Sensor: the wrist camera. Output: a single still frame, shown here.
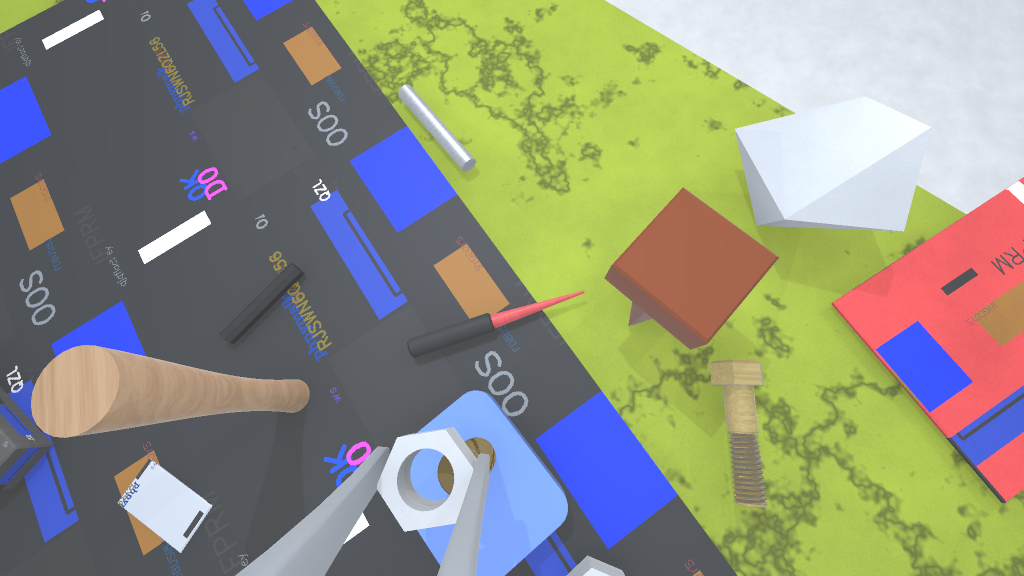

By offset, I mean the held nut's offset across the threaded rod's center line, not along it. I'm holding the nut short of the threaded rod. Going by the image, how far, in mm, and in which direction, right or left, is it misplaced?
8.0 mm, left
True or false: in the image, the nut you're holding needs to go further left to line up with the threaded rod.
False
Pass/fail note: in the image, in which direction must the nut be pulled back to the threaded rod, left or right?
Right
